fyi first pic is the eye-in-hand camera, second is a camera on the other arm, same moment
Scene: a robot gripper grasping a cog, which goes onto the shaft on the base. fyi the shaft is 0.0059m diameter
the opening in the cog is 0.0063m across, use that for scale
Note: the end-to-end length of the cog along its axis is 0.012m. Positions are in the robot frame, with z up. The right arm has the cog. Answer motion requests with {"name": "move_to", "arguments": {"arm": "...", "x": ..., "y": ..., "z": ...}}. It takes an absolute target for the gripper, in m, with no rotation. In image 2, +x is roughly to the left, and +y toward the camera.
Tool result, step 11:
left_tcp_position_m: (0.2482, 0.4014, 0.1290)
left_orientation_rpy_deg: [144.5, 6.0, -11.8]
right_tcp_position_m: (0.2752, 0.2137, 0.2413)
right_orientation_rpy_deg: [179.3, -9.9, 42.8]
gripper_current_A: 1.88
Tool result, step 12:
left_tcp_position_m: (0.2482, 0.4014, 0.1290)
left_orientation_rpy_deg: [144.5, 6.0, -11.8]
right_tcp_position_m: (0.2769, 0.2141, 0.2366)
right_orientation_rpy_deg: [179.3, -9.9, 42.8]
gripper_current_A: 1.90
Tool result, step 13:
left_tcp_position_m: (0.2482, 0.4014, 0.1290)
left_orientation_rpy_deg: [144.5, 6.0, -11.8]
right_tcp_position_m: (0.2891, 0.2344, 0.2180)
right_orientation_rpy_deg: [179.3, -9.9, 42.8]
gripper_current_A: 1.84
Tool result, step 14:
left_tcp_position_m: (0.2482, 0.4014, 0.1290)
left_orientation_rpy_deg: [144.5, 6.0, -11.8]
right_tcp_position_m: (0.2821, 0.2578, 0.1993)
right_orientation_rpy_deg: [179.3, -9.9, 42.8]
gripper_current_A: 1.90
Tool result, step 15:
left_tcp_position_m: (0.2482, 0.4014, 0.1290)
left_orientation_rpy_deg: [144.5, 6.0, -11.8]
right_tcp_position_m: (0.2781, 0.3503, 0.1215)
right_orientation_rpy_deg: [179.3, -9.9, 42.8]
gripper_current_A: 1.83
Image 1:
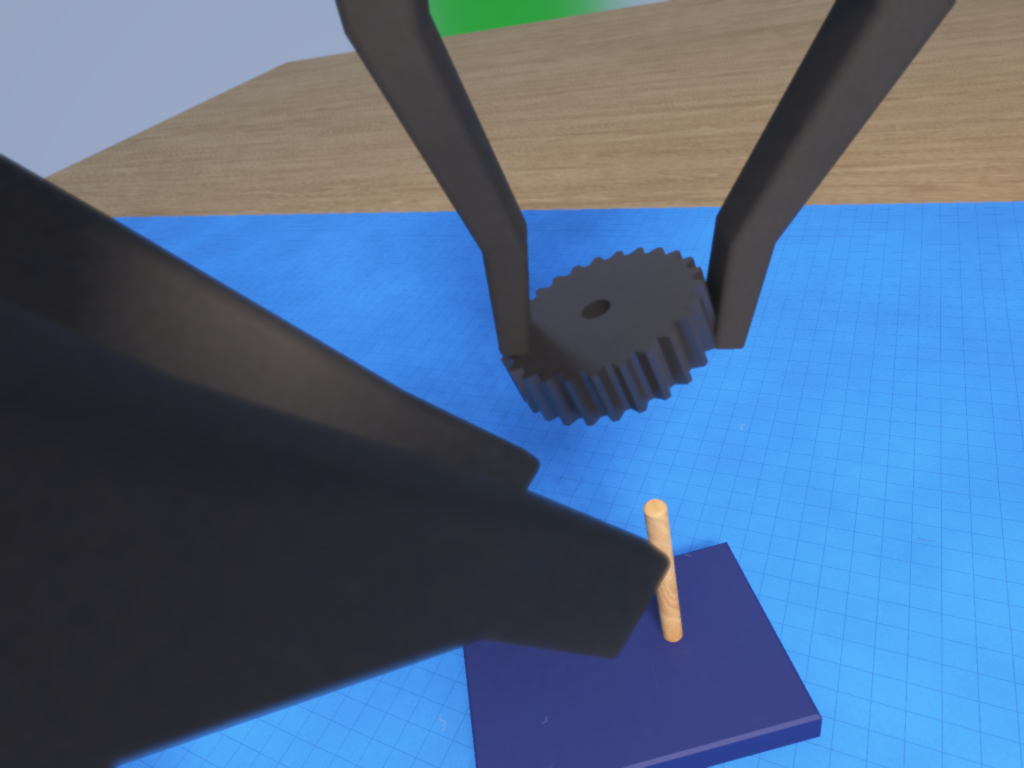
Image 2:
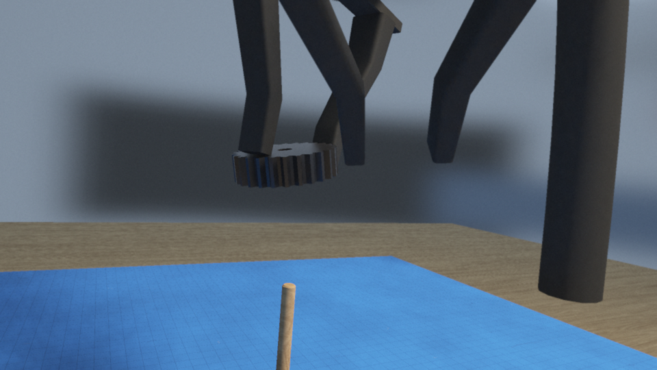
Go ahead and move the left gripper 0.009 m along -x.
{"name": "move_to", "arguments": {"arm": "left", "x": 0.2392, "y": 0.4014, "z": 0.1290}}
